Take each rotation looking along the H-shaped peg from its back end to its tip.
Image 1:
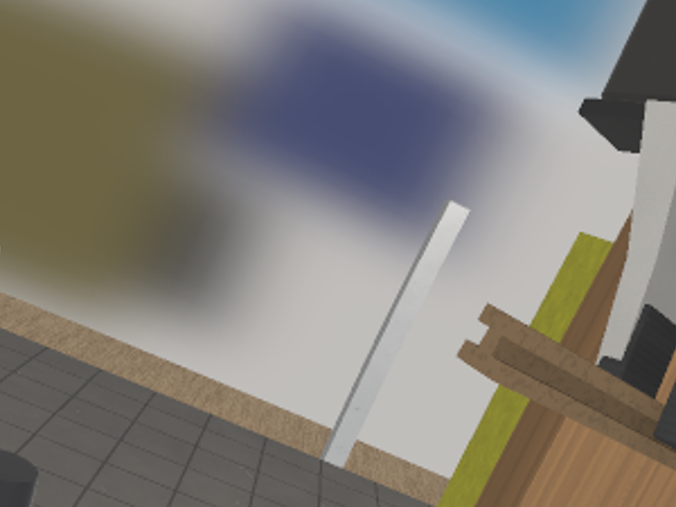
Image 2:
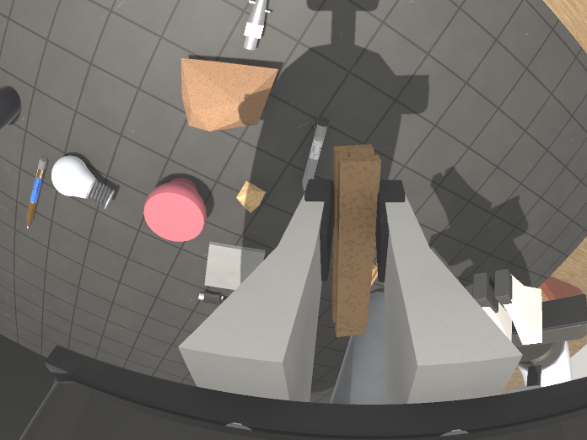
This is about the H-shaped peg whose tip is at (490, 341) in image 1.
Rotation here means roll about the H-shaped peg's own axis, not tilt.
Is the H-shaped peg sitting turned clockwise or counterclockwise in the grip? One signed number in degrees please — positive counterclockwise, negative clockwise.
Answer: 12
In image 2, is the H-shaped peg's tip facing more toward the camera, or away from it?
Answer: Away
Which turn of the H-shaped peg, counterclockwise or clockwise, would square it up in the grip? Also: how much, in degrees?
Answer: Clockwise, 12°
